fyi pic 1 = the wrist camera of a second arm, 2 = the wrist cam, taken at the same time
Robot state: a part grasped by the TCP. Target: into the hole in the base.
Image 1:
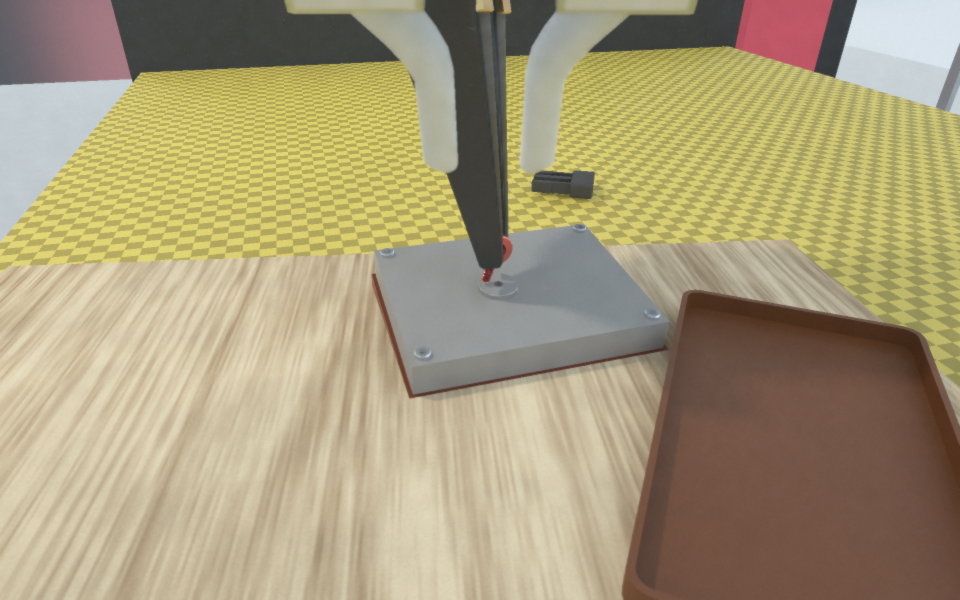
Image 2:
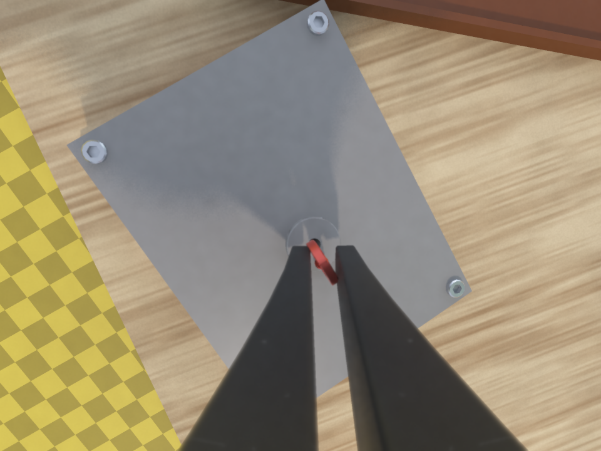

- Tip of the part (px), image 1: (485, 280)
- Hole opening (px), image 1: (498, 283)
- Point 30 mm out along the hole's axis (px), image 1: (501, 225)
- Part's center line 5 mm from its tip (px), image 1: (488, 270)
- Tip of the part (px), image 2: (320, 262)
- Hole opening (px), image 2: (314, 244)
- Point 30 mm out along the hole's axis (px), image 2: (342, 267)
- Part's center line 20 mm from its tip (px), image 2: (323, 262)
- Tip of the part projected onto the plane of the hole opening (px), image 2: (319, 261)
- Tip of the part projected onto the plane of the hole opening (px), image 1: (485, 283)

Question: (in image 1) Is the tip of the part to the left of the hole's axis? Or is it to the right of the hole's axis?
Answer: Left

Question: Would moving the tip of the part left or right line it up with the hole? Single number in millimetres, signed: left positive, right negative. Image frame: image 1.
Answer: -5.9

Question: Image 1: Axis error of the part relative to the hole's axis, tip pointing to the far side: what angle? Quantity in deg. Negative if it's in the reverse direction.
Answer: -9

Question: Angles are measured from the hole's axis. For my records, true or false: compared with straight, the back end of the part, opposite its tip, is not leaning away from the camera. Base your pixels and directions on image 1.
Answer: False

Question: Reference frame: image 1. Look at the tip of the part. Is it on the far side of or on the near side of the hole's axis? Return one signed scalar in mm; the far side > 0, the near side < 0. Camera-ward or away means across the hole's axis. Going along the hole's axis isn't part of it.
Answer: -0.5

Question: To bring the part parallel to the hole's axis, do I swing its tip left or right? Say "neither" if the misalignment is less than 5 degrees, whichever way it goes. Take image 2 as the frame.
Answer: Left

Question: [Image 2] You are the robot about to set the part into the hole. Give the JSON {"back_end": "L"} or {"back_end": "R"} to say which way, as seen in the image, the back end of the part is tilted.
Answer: {"back_end": "L"}
